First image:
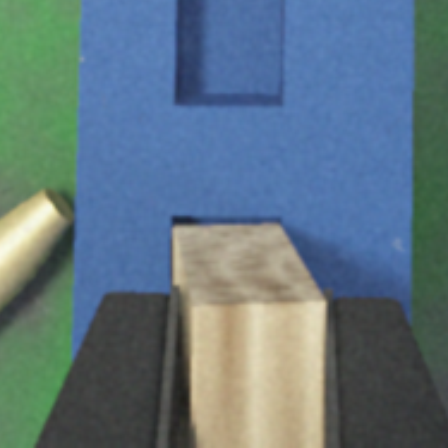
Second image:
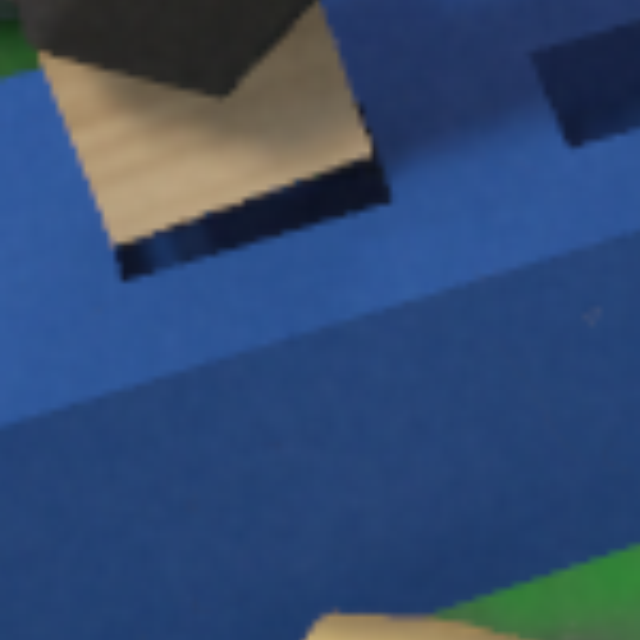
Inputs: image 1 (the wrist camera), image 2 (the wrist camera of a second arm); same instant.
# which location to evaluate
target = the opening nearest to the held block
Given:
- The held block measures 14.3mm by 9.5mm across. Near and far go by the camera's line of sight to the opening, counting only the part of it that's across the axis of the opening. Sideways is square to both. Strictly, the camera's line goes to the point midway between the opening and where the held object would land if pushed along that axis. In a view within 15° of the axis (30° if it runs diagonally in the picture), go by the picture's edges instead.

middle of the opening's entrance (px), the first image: [224, 299]
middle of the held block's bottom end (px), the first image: [225, 307]
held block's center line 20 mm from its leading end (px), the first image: [256, 403]
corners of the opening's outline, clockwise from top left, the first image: [171, 216], [281, 216], [278, 383], [167, 383]
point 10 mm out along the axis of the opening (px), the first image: [227, 350]
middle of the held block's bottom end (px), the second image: [234, 161]
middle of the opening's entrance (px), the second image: [244, 188]
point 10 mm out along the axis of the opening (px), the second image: [206, 47]
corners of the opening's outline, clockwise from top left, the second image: [97, 176], [359, 100], [394, 201], [121, 282]
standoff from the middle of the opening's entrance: 2.0 mm
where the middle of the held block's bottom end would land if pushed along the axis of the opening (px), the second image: [242, 189]
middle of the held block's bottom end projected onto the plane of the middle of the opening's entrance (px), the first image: [225, 298]

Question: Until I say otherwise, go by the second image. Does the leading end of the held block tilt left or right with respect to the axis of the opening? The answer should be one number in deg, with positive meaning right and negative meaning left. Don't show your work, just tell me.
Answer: 4.3

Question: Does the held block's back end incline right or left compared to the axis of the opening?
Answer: left

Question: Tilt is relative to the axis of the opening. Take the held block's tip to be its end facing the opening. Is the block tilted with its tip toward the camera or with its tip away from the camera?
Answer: It's tilted 5.2° with its tip toward the camera.
